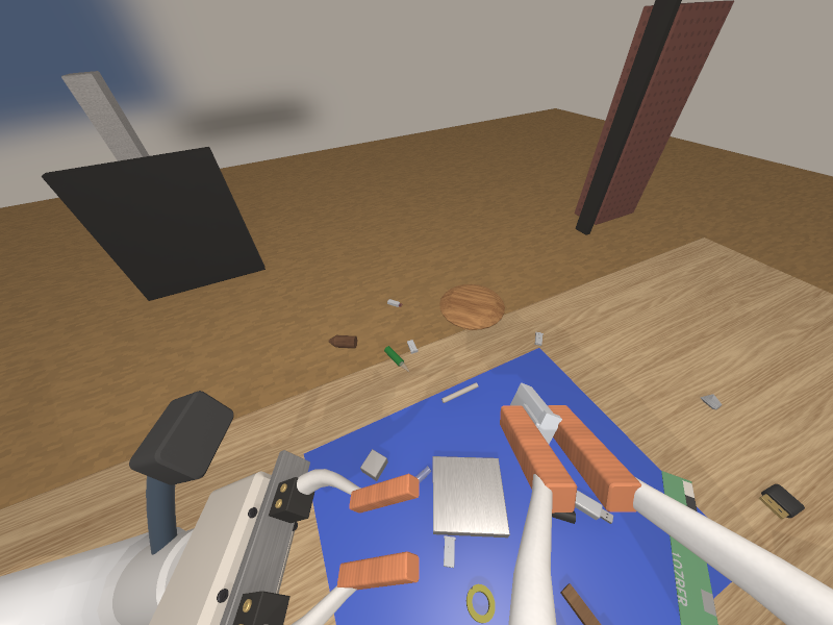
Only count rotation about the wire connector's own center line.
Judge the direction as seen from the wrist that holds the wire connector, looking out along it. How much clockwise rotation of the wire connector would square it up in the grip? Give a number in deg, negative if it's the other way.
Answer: -22
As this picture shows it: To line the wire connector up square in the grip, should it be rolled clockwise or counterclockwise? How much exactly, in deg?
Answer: counterclockwise, 22°
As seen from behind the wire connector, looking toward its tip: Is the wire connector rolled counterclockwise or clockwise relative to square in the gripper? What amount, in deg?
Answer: clockwise, 22°
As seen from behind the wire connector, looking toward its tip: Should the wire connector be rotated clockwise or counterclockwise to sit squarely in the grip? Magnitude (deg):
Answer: counterclockwise, 22°
